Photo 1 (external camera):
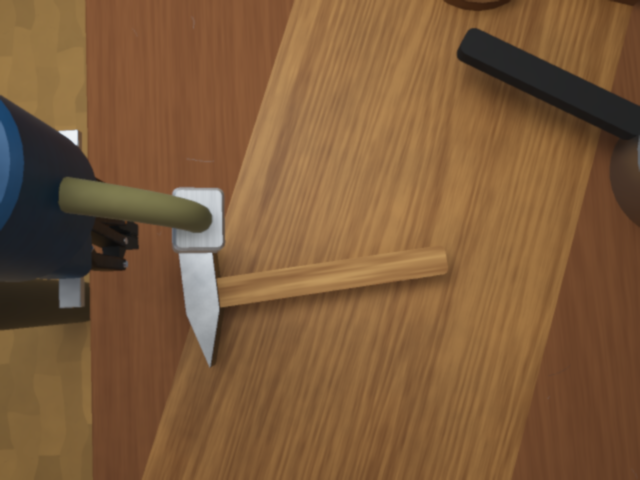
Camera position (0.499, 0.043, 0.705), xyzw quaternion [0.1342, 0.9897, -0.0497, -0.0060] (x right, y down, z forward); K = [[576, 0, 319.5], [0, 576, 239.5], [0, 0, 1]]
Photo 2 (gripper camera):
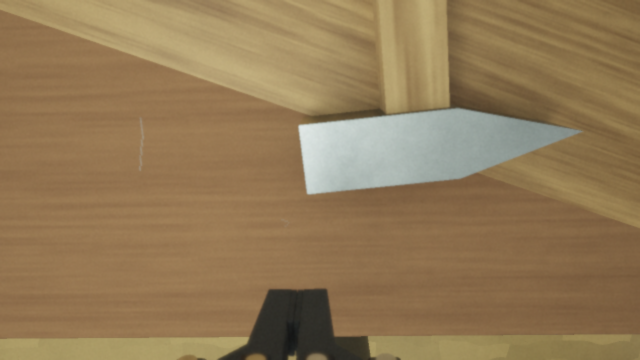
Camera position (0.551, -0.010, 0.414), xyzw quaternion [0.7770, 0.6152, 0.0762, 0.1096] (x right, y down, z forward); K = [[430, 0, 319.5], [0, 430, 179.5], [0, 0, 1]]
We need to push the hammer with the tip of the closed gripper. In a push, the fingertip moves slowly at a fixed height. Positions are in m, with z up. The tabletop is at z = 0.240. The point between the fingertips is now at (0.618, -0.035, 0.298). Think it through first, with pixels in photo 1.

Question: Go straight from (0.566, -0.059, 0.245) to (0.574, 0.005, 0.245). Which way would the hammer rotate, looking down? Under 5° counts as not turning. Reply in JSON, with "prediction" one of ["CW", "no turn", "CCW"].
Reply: Center of mass: (217, 289)
Path: (208, 198) to (218, 277)
Looking along the push, its line passes 0.001 m left of the center of mass.
That leaves almost no lever to turn it.
Answer: {"prediction": "no turn"}
